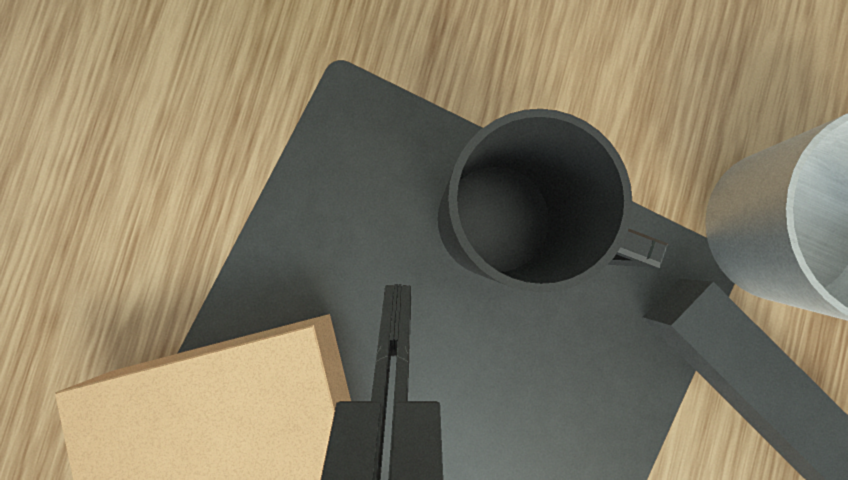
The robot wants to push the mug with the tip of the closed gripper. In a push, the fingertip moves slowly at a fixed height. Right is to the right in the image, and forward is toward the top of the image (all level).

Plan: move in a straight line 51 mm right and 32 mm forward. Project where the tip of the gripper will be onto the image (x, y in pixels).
(506, 226)

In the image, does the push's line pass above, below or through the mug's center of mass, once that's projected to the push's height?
Through it

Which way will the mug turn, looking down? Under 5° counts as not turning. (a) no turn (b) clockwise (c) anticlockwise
a

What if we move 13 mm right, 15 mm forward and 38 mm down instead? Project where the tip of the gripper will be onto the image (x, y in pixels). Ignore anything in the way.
(424, 259)

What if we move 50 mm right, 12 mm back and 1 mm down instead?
(502, 318)

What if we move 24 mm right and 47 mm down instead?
(442, 283)

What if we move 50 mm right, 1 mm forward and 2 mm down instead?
(502, 290)

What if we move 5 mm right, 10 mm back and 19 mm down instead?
(410, 306)

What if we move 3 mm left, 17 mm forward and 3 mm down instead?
(392, 256)

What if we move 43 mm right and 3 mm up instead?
(490, 293)

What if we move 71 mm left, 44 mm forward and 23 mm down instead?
(271, 207)
